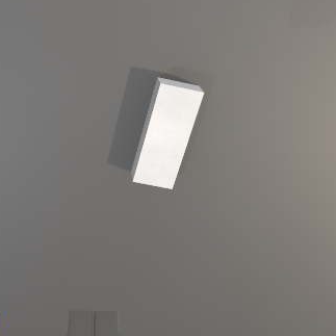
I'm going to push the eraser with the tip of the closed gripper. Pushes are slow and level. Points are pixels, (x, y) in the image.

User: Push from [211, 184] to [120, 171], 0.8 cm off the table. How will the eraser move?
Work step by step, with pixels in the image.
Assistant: In the image, it goes mostly left.
The center of mass is at [165, 135].
The push's line passes below the center of mass.
Pushing left, below the center of mass, turns it clockwise.
Answer: It slides, and turns clockwise by about 50° (seen from above).
